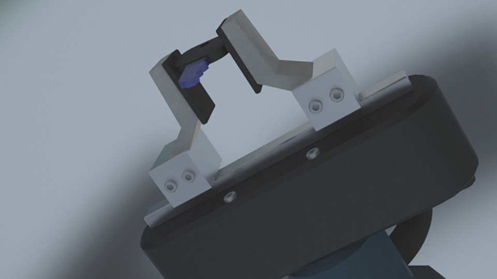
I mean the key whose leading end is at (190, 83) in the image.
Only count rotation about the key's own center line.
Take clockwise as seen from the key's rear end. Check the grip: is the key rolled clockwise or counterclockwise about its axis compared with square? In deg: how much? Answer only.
Counterclockwise, 8°
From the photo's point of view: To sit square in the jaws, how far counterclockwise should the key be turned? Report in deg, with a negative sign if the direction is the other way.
8
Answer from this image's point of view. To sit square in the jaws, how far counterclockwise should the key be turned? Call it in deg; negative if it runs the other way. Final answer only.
8
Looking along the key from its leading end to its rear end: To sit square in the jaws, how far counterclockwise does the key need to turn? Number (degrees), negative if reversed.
8
